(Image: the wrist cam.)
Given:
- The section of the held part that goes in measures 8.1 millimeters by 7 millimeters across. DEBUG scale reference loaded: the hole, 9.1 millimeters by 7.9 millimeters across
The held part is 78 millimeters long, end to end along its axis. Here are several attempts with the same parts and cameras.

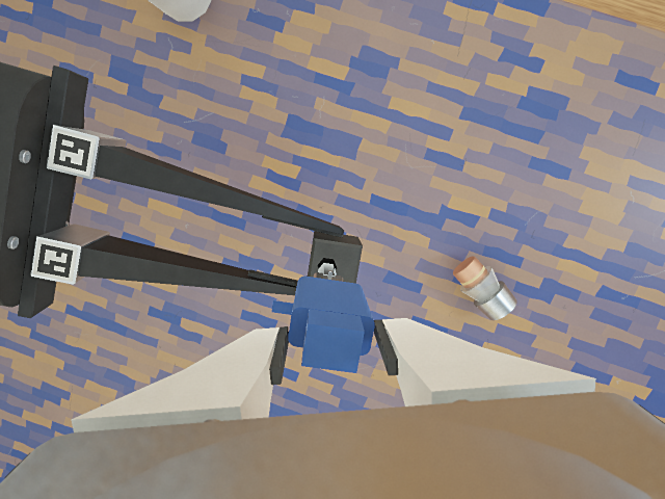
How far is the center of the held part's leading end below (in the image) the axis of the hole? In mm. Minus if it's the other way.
0

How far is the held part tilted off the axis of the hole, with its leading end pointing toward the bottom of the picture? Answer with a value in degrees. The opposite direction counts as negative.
0

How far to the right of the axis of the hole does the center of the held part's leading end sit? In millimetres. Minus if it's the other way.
0

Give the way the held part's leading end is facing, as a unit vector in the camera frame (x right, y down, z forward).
[-0.03, -0.19, 0.98]

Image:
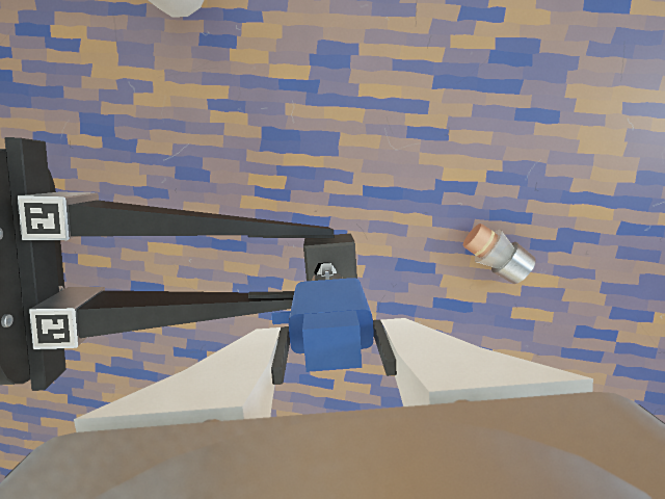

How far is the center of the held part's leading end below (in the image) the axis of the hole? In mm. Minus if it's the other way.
-1

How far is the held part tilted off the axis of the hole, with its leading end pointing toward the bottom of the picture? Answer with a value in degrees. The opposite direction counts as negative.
0

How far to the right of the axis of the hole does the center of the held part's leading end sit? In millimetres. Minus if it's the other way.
1

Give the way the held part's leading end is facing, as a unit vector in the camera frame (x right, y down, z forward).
[-0.03, -0.19, 0.98]

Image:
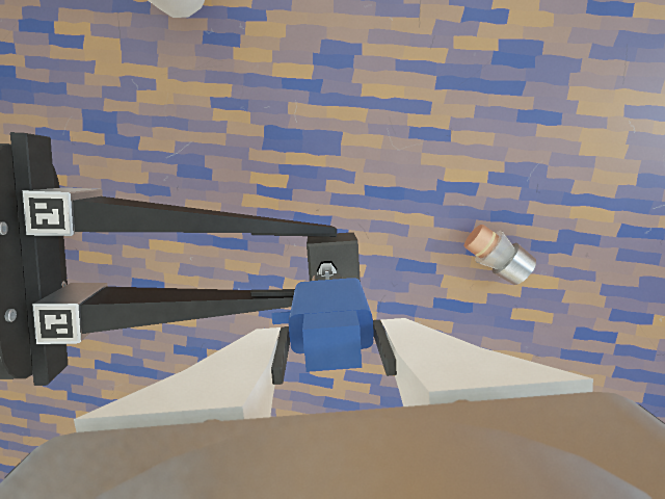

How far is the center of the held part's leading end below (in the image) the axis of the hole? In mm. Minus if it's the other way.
0

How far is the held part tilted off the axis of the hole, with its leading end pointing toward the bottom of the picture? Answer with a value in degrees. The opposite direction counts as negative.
0

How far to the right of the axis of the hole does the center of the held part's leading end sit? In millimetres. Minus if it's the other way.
0

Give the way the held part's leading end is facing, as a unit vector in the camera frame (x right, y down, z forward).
[-0.03, -0.19, 0.98]

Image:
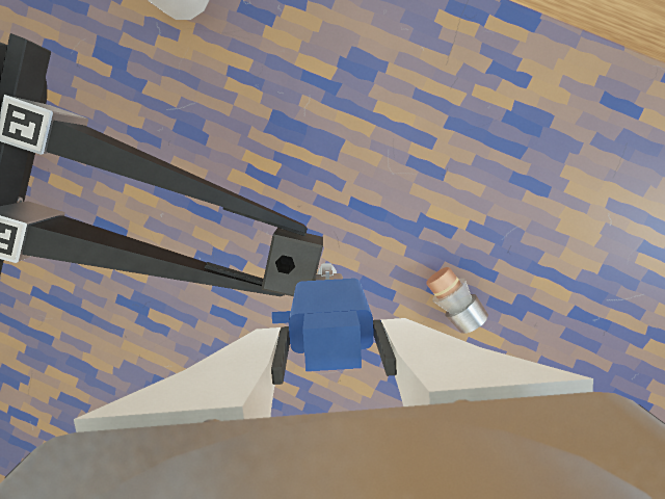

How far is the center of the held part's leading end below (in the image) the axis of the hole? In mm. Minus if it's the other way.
2

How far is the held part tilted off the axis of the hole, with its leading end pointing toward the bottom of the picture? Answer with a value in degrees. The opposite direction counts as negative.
0

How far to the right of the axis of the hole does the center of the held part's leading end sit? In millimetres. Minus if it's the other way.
18

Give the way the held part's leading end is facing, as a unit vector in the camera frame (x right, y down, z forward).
[-0.03, -0.19, 0.98]

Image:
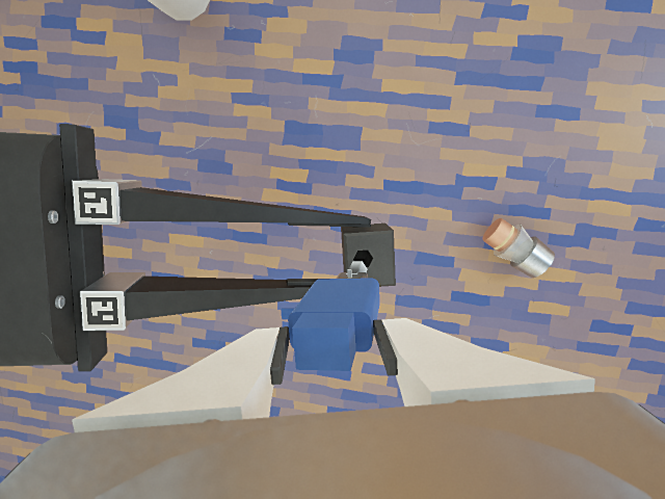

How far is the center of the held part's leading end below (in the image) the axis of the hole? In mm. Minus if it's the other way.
3

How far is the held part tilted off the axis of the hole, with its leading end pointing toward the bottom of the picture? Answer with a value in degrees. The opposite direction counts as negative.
-1

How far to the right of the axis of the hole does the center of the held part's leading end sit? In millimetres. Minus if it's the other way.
-3

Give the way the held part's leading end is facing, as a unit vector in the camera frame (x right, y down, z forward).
[0.18, -0.21, 0.96]

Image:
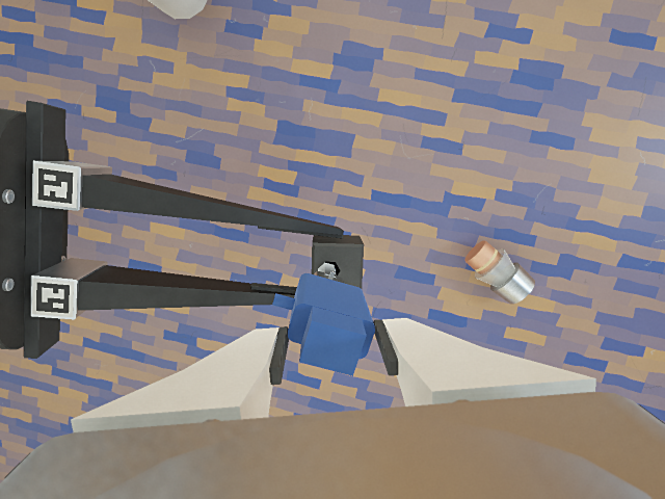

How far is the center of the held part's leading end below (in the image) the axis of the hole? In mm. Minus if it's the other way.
0

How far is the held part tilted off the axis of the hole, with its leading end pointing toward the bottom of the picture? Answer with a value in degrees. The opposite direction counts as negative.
0

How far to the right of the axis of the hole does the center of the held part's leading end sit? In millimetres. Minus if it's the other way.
-1

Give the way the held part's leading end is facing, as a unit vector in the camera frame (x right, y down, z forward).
[-0.03, -0.19, 0.98]

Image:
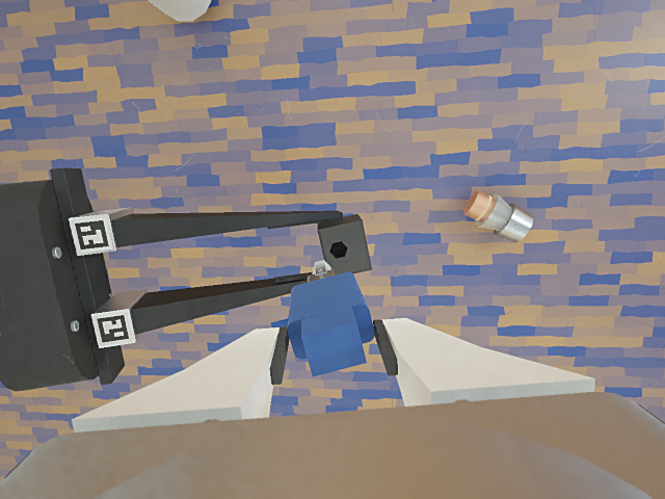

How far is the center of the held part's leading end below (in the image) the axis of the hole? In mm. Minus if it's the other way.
2

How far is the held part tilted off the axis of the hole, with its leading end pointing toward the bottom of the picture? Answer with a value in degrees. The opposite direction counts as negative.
0

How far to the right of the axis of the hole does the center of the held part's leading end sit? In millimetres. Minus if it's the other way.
-9

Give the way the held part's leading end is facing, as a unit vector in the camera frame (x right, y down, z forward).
[-0.07, -0.21, 0.98]

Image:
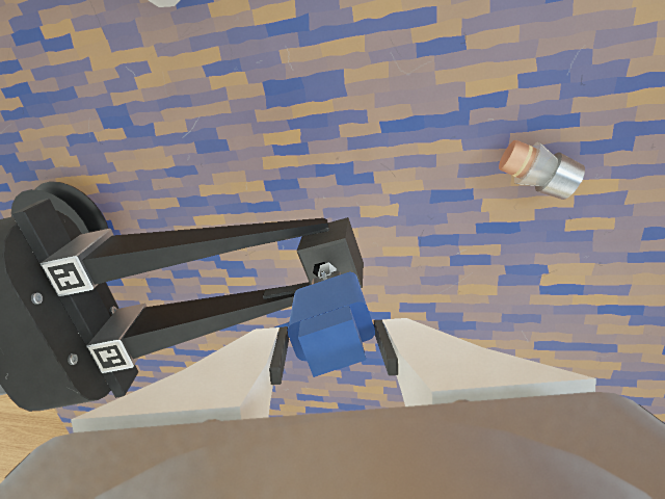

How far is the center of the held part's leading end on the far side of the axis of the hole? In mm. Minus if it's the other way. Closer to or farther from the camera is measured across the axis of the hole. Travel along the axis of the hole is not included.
-3

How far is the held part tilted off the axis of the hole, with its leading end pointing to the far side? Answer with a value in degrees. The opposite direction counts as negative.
16

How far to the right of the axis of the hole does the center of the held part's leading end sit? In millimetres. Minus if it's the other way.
2

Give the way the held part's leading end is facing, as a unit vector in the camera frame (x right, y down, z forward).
[-0.03, -0.19, 0.98]
